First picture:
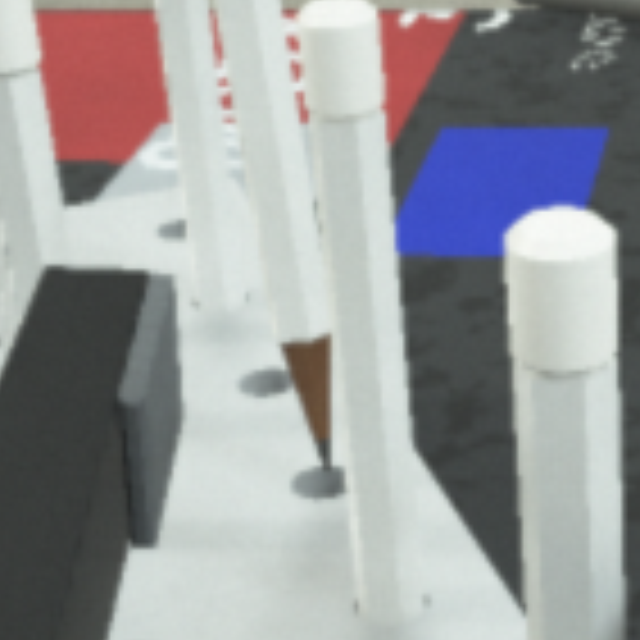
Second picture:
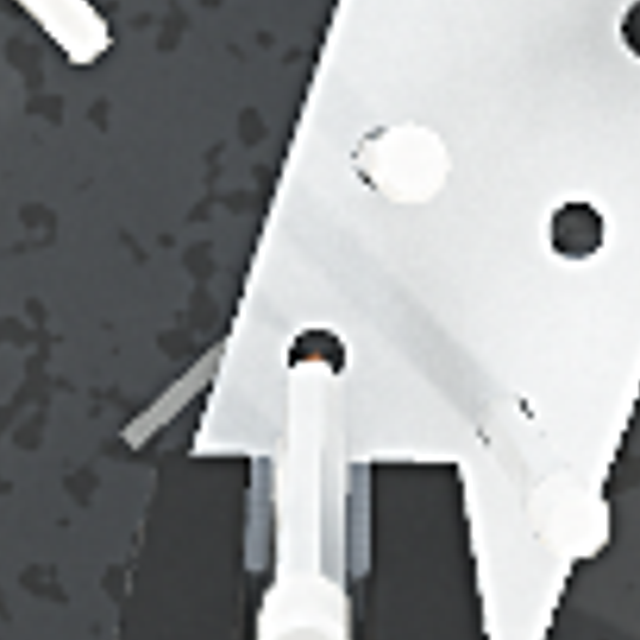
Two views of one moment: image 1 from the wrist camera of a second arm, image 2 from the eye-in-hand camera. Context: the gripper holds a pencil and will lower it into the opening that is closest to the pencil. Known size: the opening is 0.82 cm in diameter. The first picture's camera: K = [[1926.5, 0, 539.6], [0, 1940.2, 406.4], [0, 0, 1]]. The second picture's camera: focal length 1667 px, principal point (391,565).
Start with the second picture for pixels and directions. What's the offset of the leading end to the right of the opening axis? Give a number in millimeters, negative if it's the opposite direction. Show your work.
Leading end at (314,353), opening at (317,357)
Gap along the axis ≈ 1.8 mm
Pushed straight in, it lands at (314,351)
Its miss has a component of 2.2 px to the left
Scale that way ≈ 7.01 px/mm
Offset = 2.2 / 7.01 = 0.3 mm
Final answer: -0.3

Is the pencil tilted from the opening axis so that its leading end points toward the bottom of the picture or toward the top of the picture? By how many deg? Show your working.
Leading end at (314,353)
50 mm back along its center line: (310,460)
If it were straight, that would be at (314,406)
The difference has a component of 54.2 px toward the bottom of the picture
At about 8.83 px/mm, that's 54.2 / 8.83 = 6.1 mm
Its rear end leans asin(6.1 / 50) = 7° that way, so its leading end points toward the top of the picture
Final answer: up, 7°
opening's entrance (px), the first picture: (323,482)
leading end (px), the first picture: (327,470)
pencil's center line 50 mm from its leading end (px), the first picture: (257,65)
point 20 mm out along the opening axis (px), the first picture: (307,335)
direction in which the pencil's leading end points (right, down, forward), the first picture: [0.11, 0.92, 0.38]
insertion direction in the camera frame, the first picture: [0.04, 0.88, 0.48]
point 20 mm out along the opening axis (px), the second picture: (317,375)
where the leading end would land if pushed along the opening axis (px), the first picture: (328,483)
